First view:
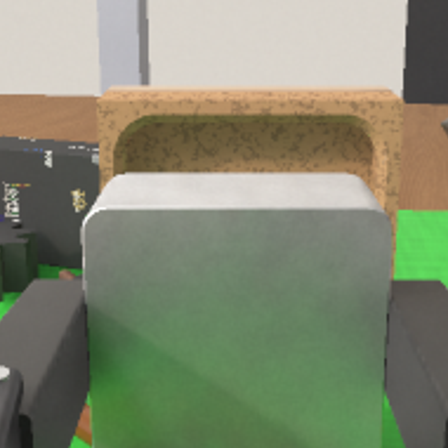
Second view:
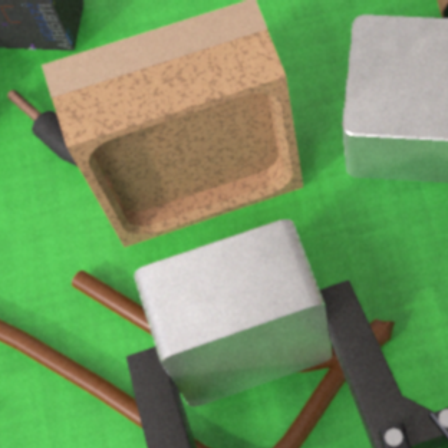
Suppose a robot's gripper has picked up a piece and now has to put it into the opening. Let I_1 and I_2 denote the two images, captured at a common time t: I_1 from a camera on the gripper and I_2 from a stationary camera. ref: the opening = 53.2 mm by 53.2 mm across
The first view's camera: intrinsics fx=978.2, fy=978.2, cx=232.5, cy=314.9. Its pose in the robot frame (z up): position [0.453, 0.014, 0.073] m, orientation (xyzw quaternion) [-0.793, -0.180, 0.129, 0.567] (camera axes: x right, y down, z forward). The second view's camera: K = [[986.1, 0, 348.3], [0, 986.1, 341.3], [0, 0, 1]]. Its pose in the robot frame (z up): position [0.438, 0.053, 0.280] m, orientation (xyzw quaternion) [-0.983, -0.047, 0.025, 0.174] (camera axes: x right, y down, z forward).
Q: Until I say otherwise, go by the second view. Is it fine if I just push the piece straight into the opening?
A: No. Shift the piece 3 mm right. Then slide it straight in.
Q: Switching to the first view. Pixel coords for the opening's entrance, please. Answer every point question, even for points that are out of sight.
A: (249, 248)
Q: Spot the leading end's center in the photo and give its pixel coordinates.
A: (236, 300)
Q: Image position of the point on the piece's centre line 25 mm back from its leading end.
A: (237, 350)
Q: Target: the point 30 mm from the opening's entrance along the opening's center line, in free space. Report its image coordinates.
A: (252, 290)
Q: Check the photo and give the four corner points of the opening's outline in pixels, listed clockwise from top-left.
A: (120, 123), (379, 123), (367, 364), (129, 364)
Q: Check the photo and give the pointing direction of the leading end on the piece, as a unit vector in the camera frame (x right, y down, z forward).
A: [0.00, -0.32, 0.95]
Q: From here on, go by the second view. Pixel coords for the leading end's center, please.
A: (224, 277)
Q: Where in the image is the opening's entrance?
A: (197, 169)
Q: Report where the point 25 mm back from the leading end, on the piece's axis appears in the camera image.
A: (251, 353)
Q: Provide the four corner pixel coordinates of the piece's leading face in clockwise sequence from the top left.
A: (130, 270), (292, 215), (305, 283), (166, 331)
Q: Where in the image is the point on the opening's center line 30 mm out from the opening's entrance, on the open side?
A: (227, 253)
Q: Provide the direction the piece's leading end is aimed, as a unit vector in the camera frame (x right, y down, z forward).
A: [-0.34, -0.88, 0.34]
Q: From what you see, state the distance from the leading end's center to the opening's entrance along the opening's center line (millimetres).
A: 37 mm
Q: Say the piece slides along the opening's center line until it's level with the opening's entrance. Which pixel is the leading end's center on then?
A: (188, 171)
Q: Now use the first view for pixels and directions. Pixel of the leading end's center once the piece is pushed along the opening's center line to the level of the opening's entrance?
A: (235, 246)
